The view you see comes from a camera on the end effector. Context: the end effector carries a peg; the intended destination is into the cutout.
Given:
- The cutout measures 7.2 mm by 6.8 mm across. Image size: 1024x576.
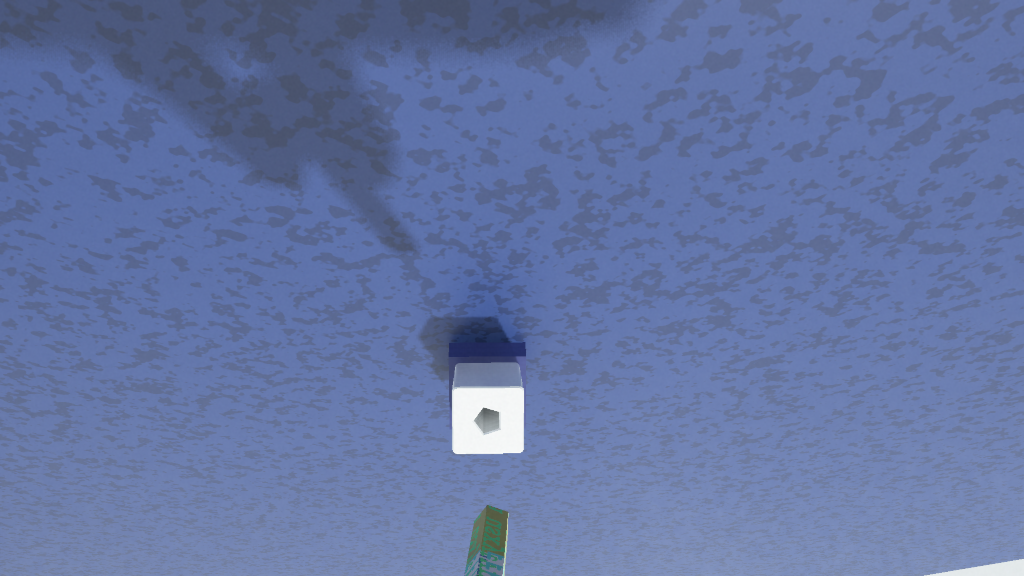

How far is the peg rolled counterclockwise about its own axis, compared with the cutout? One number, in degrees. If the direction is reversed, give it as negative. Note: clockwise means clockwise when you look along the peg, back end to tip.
-1.0
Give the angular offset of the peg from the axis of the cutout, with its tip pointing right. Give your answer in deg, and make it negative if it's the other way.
+4.1
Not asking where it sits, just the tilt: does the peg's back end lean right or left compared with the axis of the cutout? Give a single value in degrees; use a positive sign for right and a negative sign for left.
-4.1
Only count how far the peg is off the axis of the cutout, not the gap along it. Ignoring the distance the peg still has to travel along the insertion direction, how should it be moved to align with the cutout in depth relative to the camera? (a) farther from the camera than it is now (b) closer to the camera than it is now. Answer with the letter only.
b
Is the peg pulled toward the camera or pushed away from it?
pushed
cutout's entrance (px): (488, 420)
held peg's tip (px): (492, 521)
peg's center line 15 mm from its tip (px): (487, 562)
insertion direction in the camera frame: [-0.04, -0.16, 0.99]
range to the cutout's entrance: 20.1 cm
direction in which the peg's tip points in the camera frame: [0.04, -0.16, 0.99]
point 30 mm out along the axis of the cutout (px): (488, 466)
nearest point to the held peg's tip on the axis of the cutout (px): (489, 514)
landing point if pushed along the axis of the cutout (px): (490, 425)
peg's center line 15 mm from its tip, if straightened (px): (493, 562)
